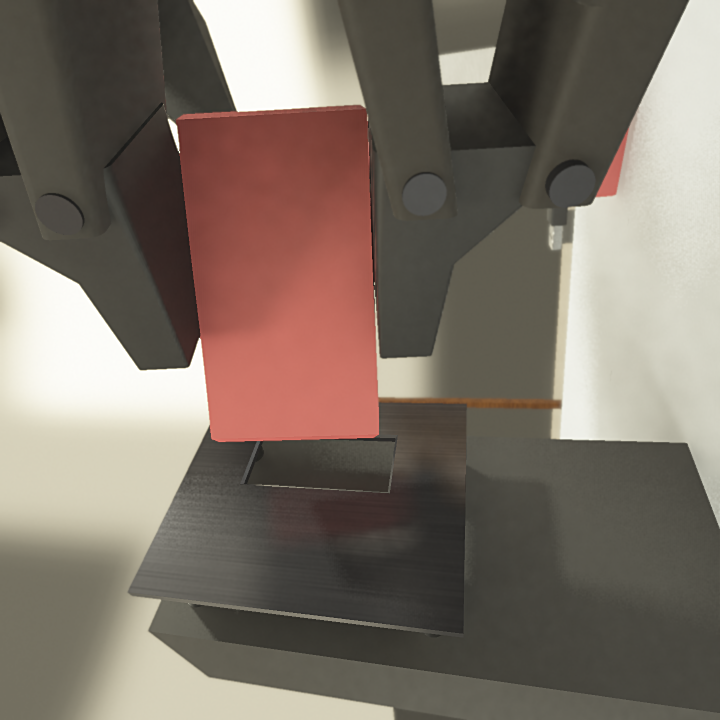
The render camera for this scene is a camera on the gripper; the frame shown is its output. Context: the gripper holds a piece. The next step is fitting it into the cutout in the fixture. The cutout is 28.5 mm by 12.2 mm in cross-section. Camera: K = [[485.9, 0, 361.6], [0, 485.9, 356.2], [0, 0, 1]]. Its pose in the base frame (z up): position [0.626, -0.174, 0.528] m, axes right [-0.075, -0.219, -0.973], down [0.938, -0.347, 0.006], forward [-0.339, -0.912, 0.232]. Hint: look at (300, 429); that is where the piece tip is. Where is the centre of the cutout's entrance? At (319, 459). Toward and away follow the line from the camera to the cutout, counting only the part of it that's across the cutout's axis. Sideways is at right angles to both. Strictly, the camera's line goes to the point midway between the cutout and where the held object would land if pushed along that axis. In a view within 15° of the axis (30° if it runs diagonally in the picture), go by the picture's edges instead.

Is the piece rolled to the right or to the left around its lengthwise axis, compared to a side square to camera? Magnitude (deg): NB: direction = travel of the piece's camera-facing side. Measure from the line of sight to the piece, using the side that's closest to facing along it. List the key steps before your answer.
Across its leading end, its midline runs from (227, 431) to (373, 427)
Square to the camera, that would run from (224, 436) to (372, 423)
So it's rolled about 11° to the left
Final answer: Left, 11°
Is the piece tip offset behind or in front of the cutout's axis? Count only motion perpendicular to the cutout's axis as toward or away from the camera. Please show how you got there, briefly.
Leading end at (300, 429), cutout at (319, 459)
Gap along the axis ≈ 13.0 mm
Pushed straight in, it lands at (317, 472)
Its miss has a component of 10.7 px toward the viewer
Scale that way ≈ 4.14 px/mm
Offset = 10.7 / 4.14 = 2.6 mm
Final answer: In front
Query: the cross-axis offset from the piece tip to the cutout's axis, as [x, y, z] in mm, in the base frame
[-2.6, -1.3, 0.1]
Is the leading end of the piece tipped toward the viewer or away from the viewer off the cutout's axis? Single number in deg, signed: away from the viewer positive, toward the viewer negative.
-27
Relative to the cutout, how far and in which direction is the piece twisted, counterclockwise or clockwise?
It's twisted 11° counterclockwise.
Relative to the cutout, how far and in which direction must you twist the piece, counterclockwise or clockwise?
Twist it 11° clockwise.
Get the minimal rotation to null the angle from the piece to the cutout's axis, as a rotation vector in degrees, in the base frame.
[1, 0, -31]
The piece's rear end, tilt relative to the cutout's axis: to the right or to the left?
Right
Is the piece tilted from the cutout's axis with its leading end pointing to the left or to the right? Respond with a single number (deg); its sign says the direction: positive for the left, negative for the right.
16
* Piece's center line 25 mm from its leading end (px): (289, 285)
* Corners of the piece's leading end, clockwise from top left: (235, 422), (374, 419), (373, 437), (219, 441)
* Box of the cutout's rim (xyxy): [243, 432, 395, 490]
